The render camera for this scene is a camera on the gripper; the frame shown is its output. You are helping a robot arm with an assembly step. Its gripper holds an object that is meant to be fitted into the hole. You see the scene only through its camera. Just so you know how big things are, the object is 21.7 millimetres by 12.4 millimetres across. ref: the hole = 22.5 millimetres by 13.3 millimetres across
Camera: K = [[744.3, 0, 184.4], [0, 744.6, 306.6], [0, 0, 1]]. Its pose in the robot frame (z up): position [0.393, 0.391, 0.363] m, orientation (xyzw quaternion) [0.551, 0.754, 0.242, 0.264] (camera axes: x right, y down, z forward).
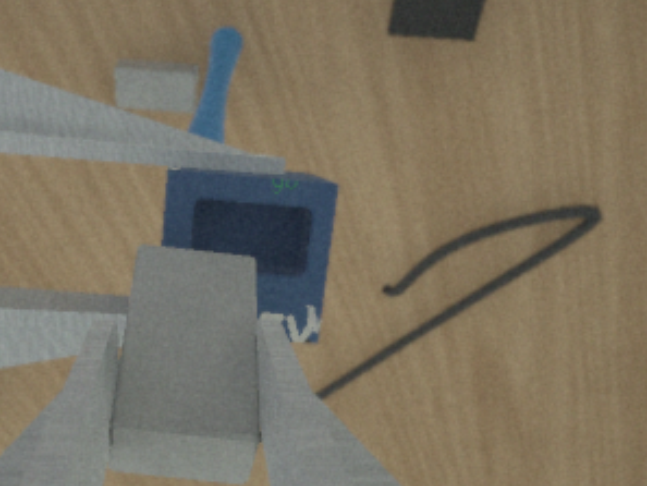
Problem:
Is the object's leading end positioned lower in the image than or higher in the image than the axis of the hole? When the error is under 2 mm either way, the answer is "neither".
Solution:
lower

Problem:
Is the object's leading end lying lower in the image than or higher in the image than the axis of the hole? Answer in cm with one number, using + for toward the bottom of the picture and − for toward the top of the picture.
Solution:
0.59

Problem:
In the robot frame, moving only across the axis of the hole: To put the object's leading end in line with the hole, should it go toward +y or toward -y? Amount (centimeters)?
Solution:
+y, 0.88 cm

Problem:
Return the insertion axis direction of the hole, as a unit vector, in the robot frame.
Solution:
[0.48, 0.00, -0.88]

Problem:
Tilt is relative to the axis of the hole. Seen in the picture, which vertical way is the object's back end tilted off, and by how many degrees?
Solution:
Down, 30.1°

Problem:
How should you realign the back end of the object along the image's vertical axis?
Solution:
Tilt it up

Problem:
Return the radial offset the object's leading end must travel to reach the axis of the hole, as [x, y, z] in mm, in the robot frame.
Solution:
[-7.7, 8.8, -4.2]

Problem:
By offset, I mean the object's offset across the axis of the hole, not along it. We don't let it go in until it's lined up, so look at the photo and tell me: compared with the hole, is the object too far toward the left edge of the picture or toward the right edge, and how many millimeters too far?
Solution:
Toward the left edge, 10.9 mm

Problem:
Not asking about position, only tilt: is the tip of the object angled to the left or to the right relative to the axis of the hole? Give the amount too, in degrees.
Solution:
right, 3.3 degrees

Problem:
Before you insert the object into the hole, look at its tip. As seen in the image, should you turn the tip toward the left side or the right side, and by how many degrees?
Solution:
The left side, 3.3 degrees

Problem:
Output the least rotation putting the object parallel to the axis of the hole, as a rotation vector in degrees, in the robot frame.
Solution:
[5, -30, 3]

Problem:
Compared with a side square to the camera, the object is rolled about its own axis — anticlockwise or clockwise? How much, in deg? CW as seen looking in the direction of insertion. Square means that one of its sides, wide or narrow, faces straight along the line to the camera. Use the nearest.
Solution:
clockwise, 3.5 degrees

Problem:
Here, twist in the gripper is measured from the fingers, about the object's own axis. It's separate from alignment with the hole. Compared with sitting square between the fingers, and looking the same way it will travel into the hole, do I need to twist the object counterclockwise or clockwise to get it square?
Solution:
counterclockwise

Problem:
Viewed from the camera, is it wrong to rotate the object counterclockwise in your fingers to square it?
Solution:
No
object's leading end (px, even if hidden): (193, 273)
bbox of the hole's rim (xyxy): [188, 198, 313, 277]
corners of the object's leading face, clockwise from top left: (141, 244), (252, 257), (242, 300), (137, 289)
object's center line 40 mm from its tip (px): (181, 451)
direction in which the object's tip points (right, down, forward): [0.05, -0.69, 0.72]
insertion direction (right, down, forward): [-0.01, -0.24, 0.97]
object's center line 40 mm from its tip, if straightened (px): (198, 331)
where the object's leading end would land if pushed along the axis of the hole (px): (193, 269)
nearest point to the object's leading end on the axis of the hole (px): (252, 241)
